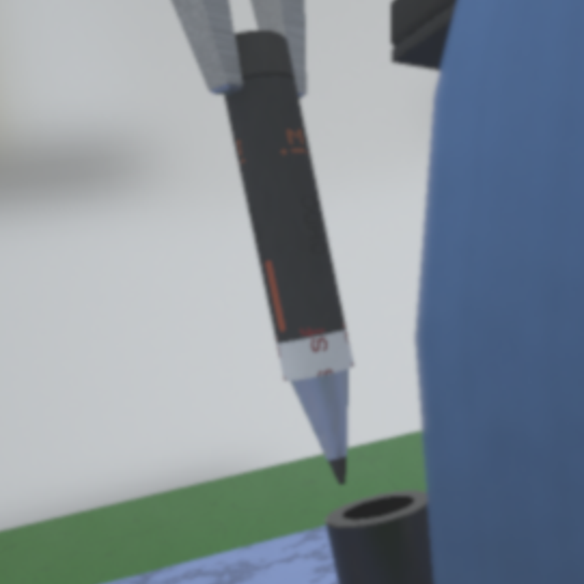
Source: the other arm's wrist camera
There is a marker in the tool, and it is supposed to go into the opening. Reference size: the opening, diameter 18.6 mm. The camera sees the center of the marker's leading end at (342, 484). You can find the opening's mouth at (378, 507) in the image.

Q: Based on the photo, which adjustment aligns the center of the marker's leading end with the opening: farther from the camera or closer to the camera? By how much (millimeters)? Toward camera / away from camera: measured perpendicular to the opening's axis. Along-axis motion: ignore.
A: closer, 7.1 mm
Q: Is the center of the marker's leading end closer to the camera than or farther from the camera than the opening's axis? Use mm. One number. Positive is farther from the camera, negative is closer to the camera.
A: 7.1
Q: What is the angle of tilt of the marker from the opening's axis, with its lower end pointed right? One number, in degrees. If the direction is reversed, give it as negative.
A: 0
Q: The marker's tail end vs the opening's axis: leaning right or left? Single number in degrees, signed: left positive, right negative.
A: 0
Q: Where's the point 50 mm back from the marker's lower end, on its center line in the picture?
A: (302, 294)
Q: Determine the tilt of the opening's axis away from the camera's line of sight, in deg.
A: 76°
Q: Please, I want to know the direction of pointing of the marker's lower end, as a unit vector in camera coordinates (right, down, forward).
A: [0.19, 0.98, 0.07]
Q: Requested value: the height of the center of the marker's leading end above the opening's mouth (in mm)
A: 6.2 mm
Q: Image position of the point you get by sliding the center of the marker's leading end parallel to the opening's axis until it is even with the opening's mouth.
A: (347, 507)
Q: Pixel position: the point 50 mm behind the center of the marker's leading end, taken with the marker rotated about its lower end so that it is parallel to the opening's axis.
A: (303, 293)
